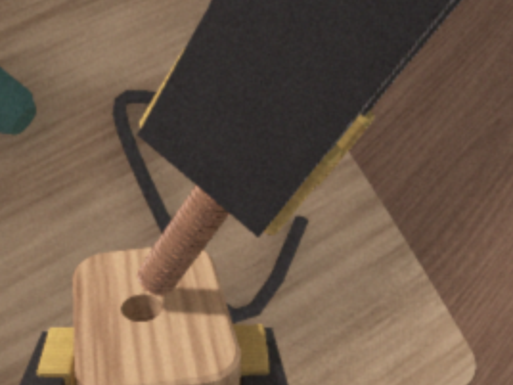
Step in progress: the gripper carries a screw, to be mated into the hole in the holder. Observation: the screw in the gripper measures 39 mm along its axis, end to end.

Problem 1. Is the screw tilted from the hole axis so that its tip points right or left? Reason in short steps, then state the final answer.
Tip at [154, 281]
20 mm back along its center line: [204, 210]
If it were straight, that would be at [147, 192]
The difference has a component of 55.1 px right
At about 5.68 px/mm, that's 55.1 / 5.68 = 9.7 mm
Its tail end leans asin(9.7 / 20) = 29° that way, so its tip points left
Answer: Left

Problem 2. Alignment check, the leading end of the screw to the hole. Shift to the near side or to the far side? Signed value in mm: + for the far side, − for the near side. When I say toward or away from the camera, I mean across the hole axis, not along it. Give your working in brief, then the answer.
Tip at [154, 281], hole at [141, 307]
Gap along the axis ≈ 4.5 mm
Pushed straight in, it lands at [155, 299]
Its miss has a component of 7.6 px to the far side
Scale that way ≈ 3.32 px/mm
Offset = 7.6 / 3.32 = 2.3 mm
Answer: -2.3

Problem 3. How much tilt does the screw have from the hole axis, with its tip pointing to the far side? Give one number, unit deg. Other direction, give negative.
+10

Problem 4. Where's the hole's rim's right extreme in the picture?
[162, 306]

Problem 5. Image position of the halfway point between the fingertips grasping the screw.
[242, 152]

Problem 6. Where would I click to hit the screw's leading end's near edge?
[154, 295]

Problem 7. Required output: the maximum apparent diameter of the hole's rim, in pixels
42 px

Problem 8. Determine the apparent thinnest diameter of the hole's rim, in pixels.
27 px

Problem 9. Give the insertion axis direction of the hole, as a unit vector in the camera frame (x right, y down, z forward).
[0.01, 0.83, 0.56]

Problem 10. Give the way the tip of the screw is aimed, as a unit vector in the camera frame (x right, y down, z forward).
[-0.49, 0.66, 0.56]

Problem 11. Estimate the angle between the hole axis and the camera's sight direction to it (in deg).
49°

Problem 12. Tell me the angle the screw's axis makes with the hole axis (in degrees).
31°
